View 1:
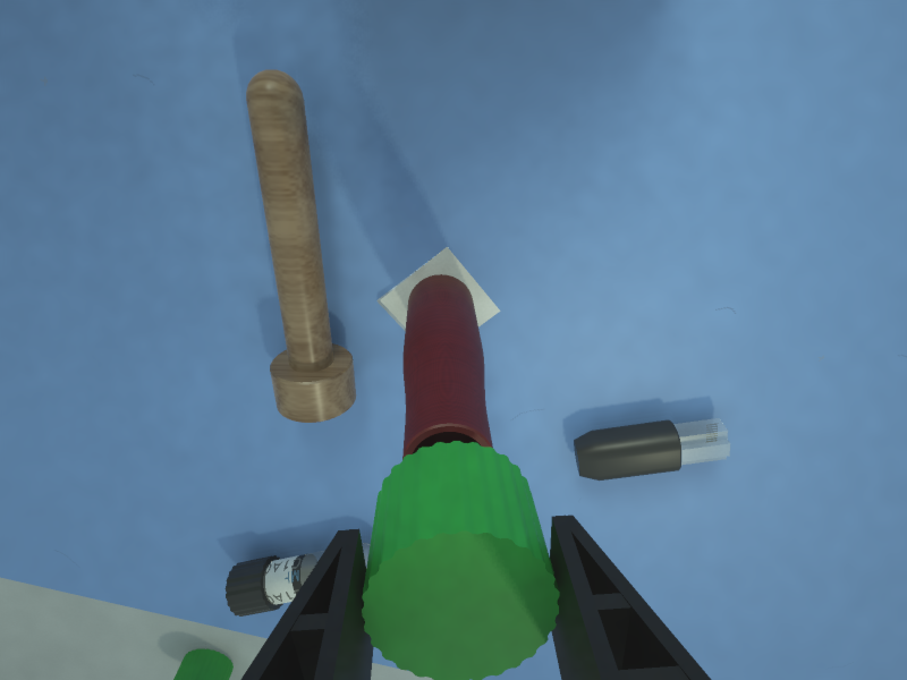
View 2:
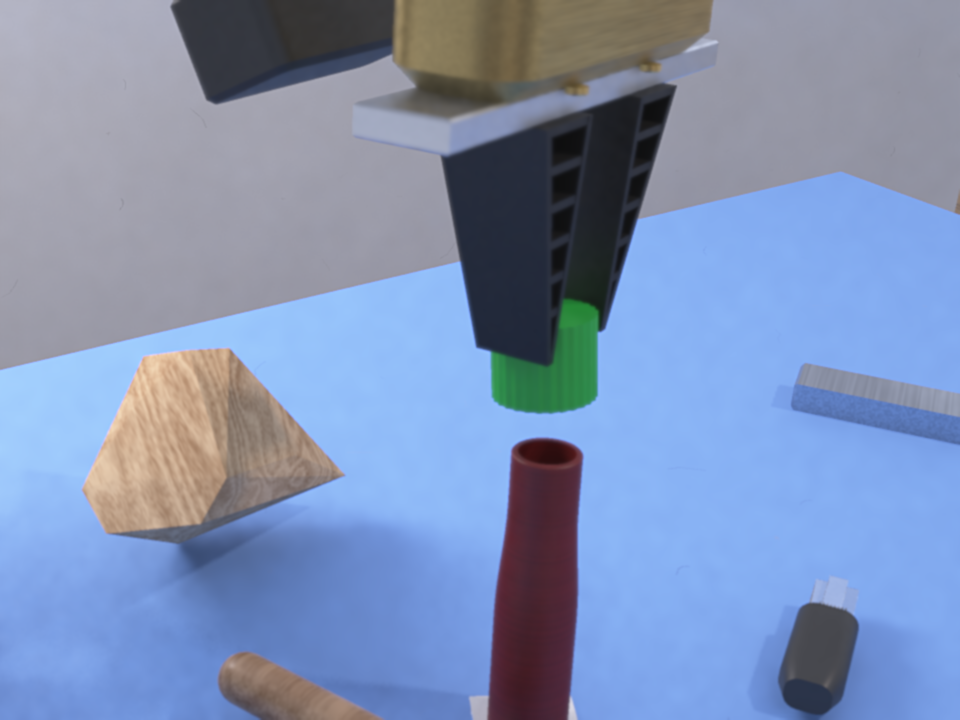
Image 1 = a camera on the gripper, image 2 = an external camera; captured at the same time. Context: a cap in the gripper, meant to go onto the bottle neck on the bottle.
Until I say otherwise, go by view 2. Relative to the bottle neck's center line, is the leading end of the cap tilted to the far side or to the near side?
near side

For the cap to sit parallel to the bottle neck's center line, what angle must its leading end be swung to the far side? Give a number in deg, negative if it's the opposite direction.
2

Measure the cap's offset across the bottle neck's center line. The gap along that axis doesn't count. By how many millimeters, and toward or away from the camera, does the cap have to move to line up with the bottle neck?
1.4 mm toward the camera.

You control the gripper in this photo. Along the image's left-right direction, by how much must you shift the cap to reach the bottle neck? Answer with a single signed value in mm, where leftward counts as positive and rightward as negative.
-1.5 mm

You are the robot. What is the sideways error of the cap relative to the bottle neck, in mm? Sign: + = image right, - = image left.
-1.5 mm

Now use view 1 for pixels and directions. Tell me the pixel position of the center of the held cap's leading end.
(454, 508)

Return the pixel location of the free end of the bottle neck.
(448, 463)

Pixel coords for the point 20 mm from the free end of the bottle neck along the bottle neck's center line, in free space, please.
(453, 556)

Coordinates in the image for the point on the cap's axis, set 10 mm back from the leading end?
(457, 558)

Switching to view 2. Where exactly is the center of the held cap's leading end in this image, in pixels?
(544, 394)

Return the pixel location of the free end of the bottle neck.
(547, 452)

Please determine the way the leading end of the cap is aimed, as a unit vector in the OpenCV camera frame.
[0.03, 0.95, 0.32]

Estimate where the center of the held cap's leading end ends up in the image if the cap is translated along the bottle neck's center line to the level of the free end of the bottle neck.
(540, 448)

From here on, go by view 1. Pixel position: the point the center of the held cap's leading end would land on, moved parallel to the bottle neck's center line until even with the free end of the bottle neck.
(451, 453)
